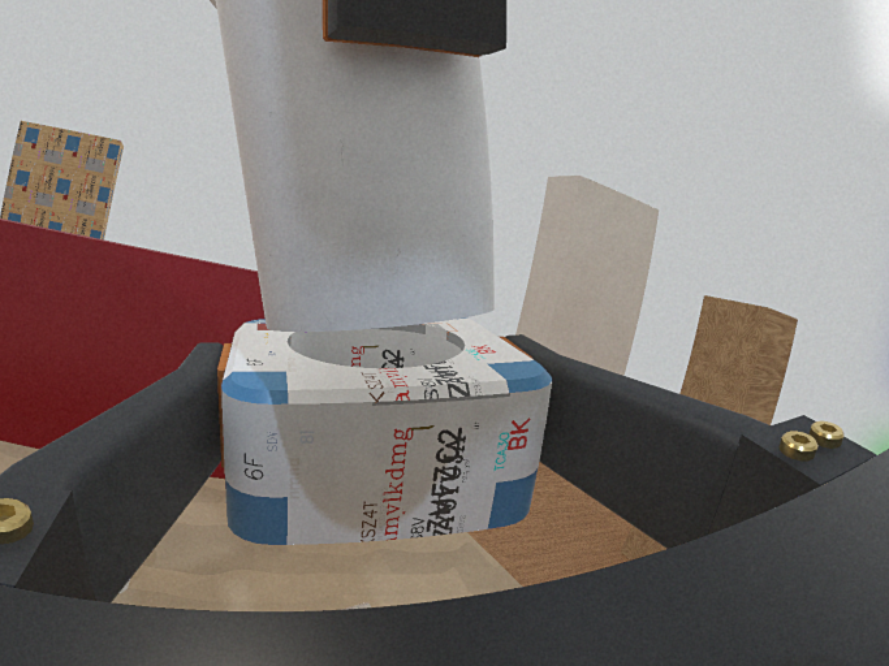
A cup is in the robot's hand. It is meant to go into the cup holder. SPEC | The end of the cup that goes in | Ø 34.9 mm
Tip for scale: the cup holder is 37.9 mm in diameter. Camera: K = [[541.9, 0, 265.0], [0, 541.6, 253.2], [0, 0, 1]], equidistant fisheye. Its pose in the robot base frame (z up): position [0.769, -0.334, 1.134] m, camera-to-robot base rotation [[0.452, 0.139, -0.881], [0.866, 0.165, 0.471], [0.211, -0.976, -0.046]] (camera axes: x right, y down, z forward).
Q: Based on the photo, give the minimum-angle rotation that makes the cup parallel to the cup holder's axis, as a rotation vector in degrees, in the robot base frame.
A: [1, 11, 3]

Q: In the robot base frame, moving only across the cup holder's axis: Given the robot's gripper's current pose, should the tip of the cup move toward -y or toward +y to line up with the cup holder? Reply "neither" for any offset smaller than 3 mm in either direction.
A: +y

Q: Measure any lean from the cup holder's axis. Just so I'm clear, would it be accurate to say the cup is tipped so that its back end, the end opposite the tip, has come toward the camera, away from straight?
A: No

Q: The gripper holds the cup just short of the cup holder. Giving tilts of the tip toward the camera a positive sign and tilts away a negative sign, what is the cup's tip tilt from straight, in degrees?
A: +9°

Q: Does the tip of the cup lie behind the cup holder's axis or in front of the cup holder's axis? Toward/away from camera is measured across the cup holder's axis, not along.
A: in front

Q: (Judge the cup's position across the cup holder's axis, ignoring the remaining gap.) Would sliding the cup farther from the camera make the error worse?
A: No

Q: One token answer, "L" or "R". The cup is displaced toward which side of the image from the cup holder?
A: R

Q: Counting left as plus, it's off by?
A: -1 mm

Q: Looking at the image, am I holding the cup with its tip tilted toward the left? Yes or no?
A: No

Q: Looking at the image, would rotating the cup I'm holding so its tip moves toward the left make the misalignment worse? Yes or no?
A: No

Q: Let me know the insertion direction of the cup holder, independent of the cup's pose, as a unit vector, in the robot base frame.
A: [0.05, 0.22, -0.97]
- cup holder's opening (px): (376, 340)
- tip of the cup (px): (380, 318)
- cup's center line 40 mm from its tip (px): (353, 69)
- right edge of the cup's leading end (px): (491, 307)
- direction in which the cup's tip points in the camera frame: [0.08, 0.99, -0.07]
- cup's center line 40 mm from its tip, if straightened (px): (379, 55)
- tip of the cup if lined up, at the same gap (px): (377, 284)
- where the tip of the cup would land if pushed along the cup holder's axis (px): (377, 391)
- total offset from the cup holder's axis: 31 mm
